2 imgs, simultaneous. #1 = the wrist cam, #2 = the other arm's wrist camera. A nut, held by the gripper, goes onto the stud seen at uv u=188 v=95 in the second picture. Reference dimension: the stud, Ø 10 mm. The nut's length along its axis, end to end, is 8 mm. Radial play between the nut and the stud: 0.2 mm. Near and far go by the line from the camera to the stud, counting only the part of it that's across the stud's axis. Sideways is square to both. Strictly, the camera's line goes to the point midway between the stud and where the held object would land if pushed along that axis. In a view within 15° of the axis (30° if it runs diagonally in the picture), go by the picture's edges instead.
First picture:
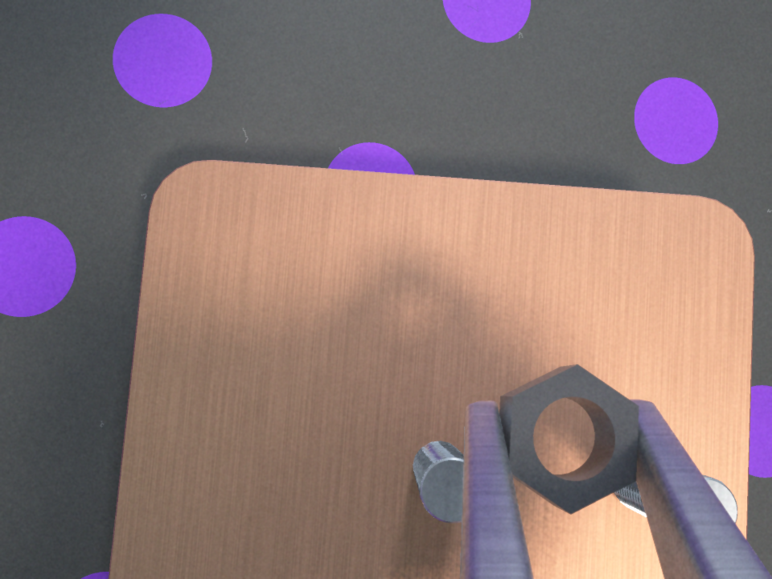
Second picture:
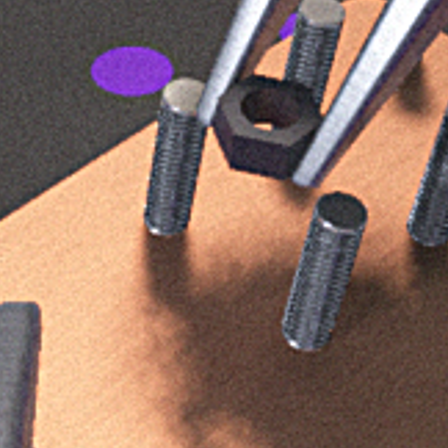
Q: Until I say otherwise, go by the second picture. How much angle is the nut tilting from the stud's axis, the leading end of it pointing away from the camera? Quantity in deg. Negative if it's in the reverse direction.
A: -1
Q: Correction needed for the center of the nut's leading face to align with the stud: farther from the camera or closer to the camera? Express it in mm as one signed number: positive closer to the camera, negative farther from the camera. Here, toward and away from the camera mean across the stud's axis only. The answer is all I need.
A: -22.5
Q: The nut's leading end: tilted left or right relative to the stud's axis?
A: Right
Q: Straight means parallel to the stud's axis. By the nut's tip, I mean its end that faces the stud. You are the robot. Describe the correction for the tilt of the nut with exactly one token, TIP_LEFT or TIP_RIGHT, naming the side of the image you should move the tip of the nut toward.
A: TIP_LEFT
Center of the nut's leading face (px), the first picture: [556, 435]
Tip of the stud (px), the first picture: [706, 510]
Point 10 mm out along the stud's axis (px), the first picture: [734, 521]
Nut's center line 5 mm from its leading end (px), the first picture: [566, 437]
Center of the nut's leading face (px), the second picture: [265, 145]
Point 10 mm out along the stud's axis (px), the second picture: [195, 55]
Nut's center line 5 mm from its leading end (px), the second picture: [268, 123]
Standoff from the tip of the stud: 13.1 mm
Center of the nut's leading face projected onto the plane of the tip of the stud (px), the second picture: [253, 196]
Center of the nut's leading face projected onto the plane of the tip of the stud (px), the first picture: [539, 429]
